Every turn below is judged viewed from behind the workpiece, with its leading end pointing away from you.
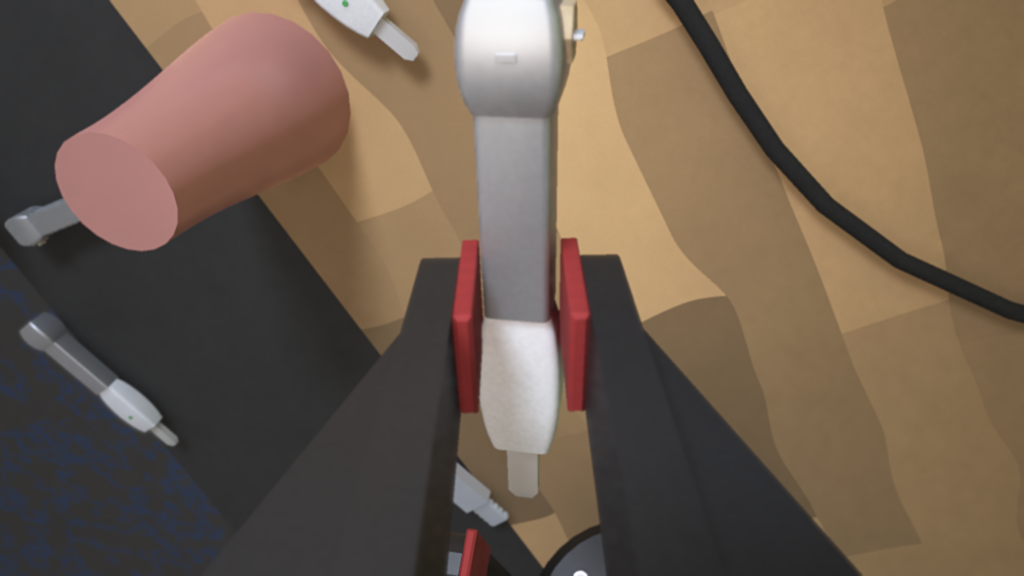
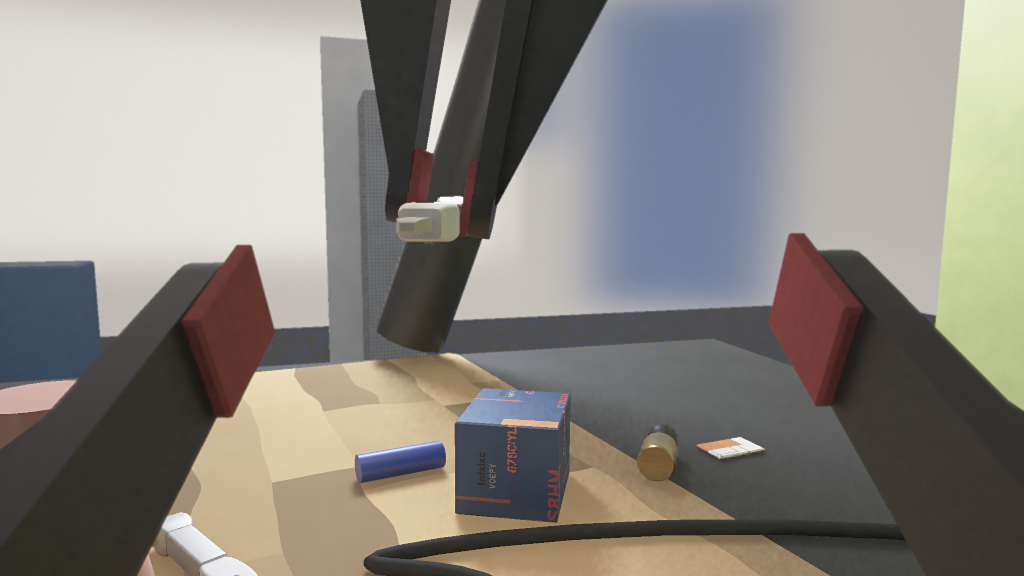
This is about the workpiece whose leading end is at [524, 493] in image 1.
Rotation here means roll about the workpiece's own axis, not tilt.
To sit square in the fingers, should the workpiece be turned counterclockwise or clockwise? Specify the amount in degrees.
10° counterclockwise

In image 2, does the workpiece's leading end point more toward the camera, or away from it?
Toward

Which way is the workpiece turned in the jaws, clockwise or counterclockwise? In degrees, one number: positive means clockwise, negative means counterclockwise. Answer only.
10
